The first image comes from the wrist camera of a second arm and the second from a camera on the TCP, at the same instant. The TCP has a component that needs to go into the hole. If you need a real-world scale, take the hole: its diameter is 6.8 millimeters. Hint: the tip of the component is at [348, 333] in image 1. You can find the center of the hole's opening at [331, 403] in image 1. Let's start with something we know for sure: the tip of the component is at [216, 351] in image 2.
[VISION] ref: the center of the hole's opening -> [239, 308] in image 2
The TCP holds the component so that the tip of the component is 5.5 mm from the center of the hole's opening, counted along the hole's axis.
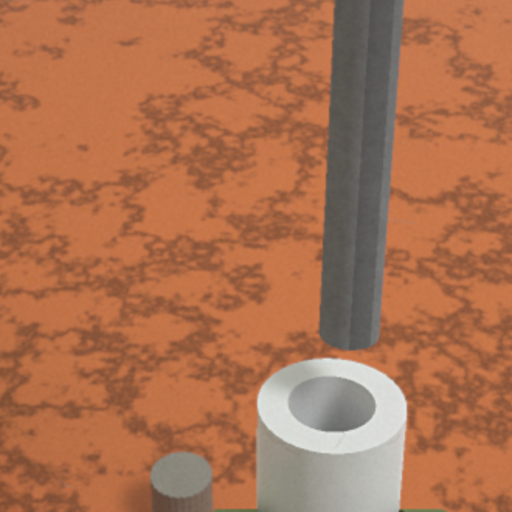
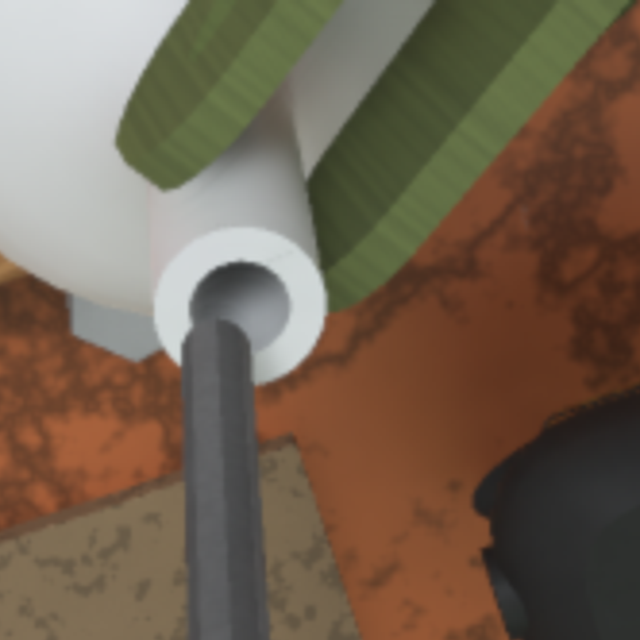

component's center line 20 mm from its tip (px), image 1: [363, 85]
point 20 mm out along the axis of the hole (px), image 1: [341, 169]
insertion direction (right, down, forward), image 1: [0.00, 0.90, 0.44]
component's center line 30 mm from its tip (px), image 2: [227, 594]
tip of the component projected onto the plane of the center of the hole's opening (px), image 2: [212, 314]
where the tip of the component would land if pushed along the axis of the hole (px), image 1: [346, 391]
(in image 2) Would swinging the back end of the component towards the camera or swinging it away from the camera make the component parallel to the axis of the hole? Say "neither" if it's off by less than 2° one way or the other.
neither
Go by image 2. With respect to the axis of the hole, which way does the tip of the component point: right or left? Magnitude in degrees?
right, 1°
